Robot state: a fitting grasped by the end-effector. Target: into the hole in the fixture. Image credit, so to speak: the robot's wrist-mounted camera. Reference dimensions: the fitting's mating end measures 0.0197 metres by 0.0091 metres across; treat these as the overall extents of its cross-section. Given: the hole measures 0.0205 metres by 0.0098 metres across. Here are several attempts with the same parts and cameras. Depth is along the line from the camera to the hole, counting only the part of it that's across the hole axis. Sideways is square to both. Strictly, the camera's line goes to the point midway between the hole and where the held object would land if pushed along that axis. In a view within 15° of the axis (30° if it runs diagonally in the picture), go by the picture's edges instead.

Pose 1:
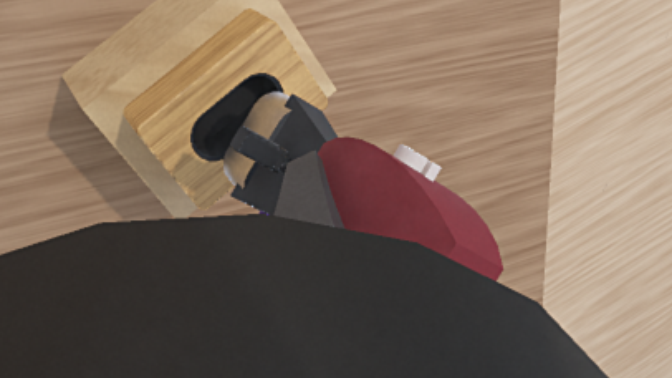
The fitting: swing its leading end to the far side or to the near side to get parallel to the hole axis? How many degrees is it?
Near side, 4°
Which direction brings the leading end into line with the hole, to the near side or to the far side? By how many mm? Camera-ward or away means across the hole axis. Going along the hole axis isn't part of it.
Near side, 1.8 mm
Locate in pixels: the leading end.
(258, 136)

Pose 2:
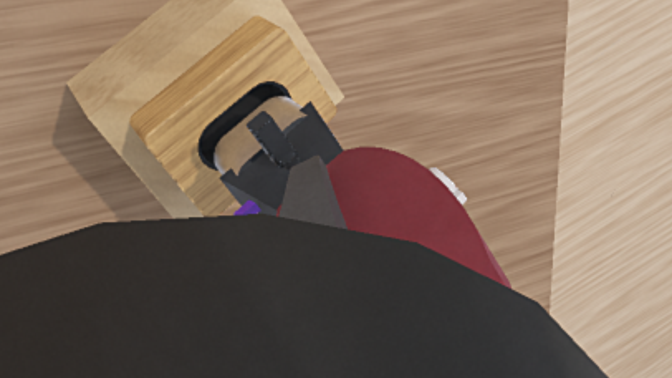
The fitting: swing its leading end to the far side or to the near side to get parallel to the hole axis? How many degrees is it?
0°
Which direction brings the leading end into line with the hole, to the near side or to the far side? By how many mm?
0.0 mm
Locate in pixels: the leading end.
(255, 134)

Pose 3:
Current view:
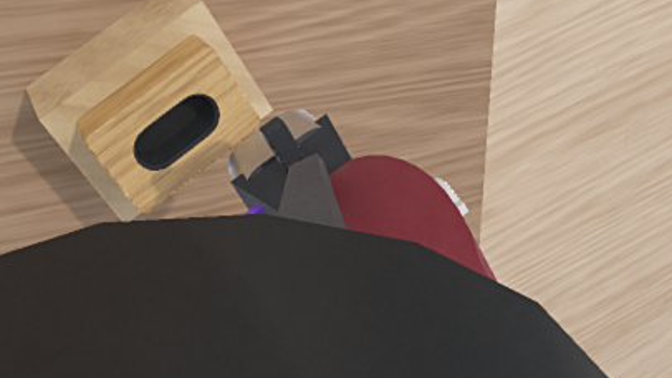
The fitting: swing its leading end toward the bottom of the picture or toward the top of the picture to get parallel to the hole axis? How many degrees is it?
Up, 3°
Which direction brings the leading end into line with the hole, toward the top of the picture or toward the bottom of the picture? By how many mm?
Down, 7.0 mm
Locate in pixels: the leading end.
(271, 145)

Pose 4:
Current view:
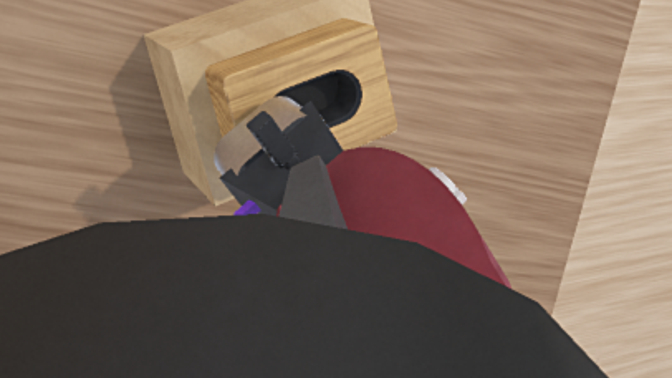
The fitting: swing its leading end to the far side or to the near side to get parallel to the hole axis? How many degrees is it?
Far side, 5°
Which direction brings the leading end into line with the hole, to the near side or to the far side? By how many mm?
Far side, 10.3 mm
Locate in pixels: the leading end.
(255, 134)

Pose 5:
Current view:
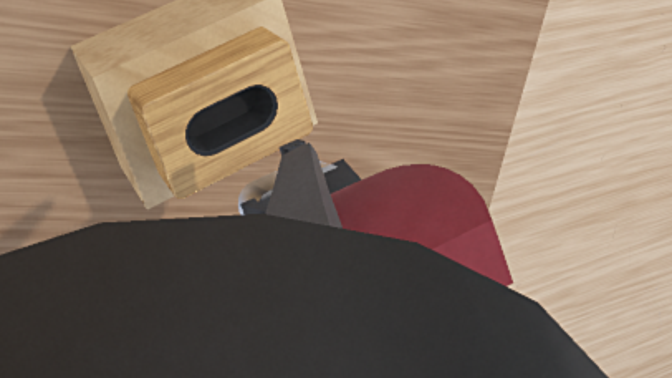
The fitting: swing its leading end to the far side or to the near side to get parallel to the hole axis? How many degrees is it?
Near side, 17°
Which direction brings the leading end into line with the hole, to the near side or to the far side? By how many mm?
Near side, 7.6 mm
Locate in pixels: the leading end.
(282, 191)

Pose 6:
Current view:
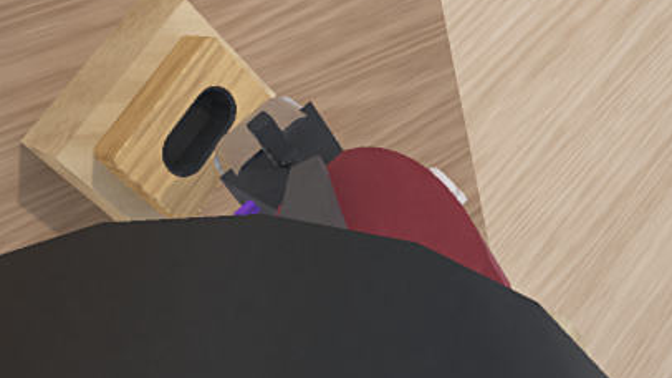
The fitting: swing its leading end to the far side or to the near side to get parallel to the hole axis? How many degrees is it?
Near side, 6°
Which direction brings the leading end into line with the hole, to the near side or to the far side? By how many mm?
Far side, 1.8 mm
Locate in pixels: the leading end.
(255, 134)

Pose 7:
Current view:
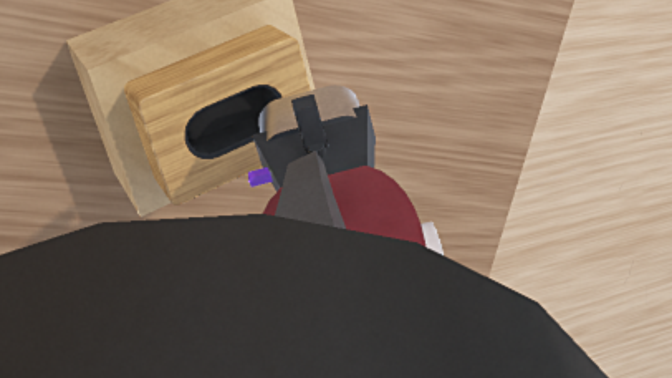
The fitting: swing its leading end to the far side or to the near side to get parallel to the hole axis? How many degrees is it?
Near side, 8°
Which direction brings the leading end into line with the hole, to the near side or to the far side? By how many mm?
Near side, 5.7 mm
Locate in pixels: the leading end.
(307, 111)

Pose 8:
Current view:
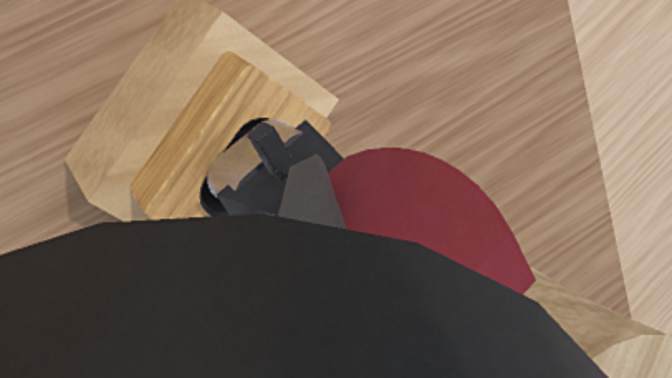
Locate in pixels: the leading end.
(248, 157)
